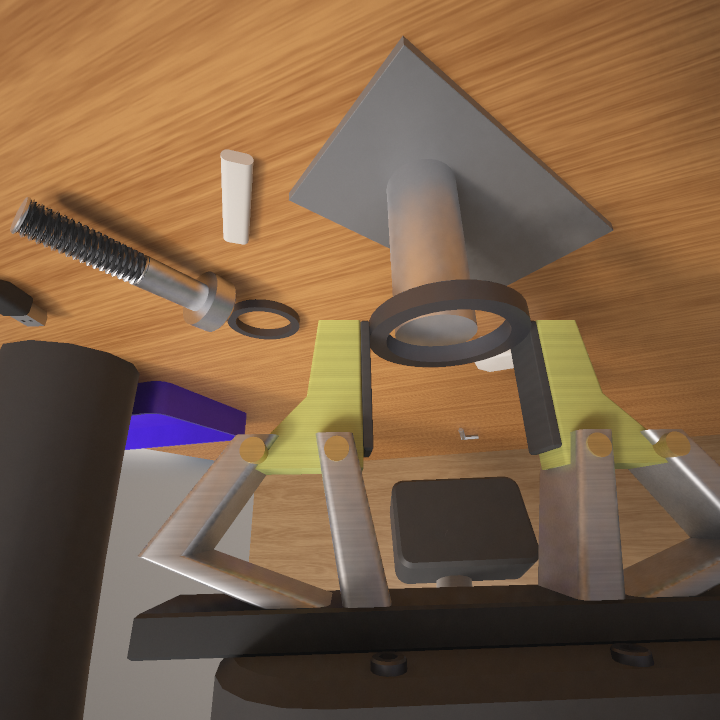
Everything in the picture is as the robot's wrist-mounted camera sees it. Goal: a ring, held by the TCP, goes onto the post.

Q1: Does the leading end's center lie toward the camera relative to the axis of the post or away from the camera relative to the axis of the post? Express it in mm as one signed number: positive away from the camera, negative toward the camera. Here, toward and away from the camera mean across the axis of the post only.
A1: -9

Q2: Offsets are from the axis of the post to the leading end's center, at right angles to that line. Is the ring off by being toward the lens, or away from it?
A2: Toward the lens, 9 mm.
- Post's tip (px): [435, 334]
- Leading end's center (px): [445, 322]
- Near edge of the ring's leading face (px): [441, 280]
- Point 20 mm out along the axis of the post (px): [443, 412]
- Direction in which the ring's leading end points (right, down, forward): [-0.02, -0.93, 0.37]
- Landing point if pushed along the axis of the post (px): [444, 315]
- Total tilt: 0°
